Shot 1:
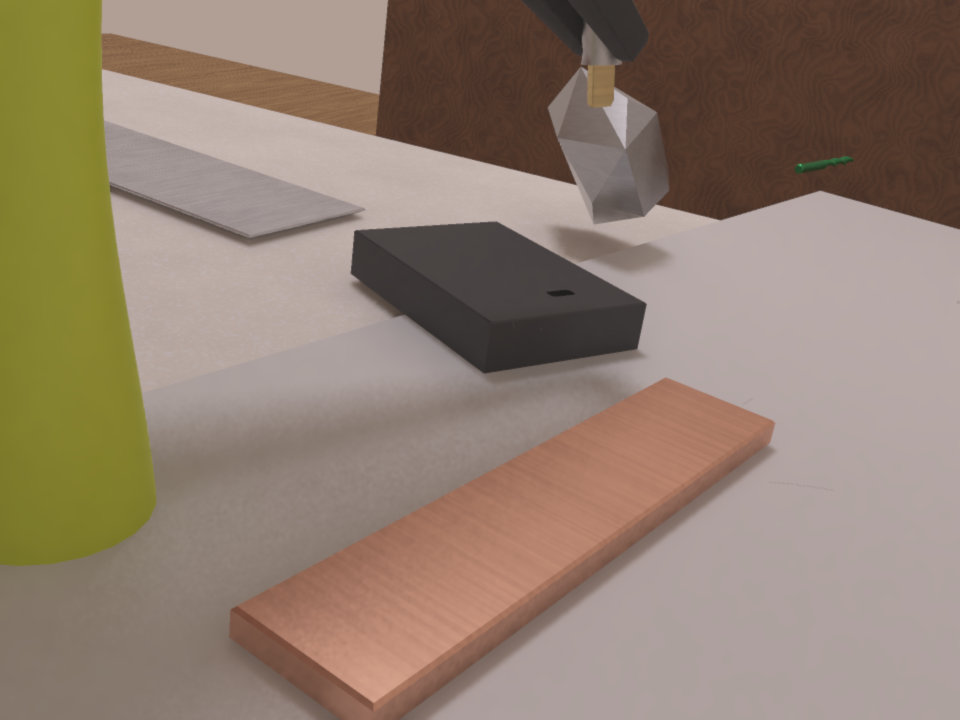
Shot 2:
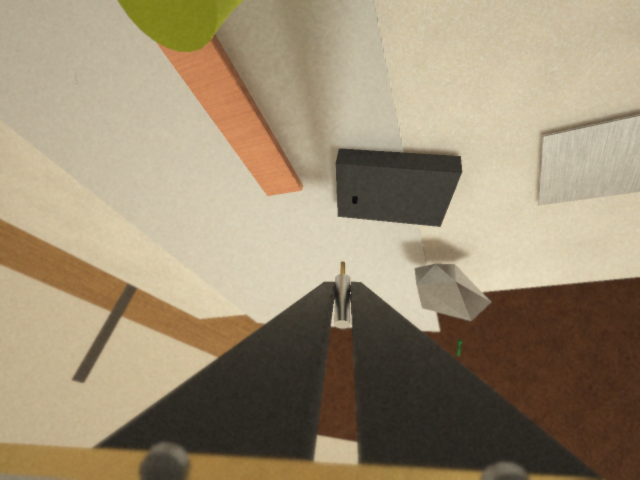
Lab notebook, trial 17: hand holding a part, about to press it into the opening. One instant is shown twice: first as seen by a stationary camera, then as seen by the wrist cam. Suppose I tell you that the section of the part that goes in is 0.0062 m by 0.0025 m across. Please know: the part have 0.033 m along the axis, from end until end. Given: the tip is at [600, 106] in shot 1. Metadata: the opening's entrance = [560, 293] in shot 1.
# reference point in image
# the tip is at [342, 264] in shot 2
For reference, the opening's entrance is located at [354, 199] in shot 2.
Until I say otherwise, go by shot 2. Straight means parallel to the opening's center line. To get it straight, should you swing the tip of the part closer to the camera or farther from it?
closer
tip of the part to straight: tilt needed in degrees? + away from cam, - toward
-4.8°
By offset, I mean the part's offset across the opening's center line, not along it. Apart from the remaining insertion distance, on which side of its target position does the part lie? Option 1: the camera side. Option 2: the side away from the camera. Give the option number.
2
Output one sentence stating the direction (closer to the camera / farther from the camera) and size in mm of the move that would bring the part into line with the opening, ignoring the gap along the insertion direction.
Move it 1.4 mm closer to the camera.
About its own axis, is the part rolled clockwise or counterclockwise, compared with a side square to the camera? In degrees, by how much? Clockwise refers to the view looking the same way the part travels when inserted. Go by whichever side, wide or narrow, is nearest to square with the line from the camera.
Can't tell exactly from this view: somewhere between 13.0 deg clockwise and 21.0 deg counterclockwise. I'd look again from closer, or from another side.
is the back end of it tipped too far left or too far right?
right
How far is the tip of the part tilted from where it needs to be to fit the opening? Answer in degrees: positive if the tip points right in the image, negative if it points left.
-7.2°
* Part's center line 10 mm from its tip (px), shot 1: [601, 59]
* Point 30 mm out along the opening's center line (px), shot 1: [582, 168]
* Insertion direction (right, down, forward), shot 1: [-0.13, 0.91, 0.40]
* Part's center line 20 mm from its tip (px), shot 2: [342, 298]
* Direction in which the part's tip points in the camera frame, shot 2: [0.05, -0.78, 0.63]
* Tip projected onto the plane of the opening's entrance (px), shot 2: [353, 201]
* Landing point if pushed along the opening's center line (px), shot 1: [567, 294]
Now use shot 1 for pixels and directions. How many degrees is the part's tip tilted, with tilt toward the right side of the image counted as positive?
8.1°
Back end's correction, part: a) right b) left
a
